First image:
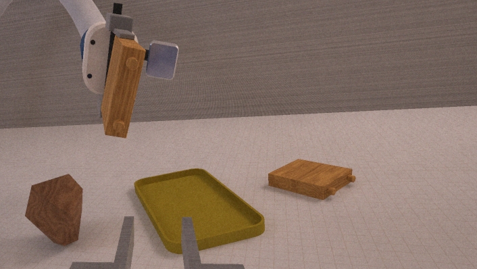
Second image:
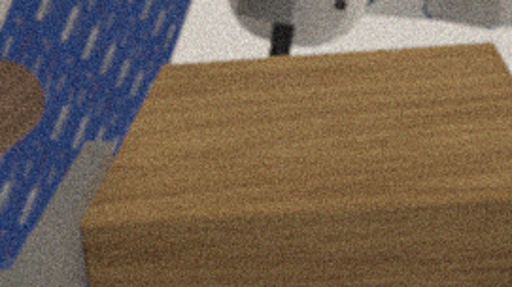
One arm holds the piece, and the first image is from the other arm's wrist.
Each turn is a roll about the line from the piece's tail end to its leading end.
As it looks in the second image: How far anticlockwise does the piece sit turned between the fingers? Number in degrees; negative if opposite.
5
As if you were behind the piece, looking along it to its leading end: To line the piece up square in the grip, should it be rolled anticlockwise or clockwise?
Clockwise
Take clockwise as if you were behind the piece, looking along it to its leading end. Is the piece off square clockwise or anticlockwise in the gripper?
Anticlockwise
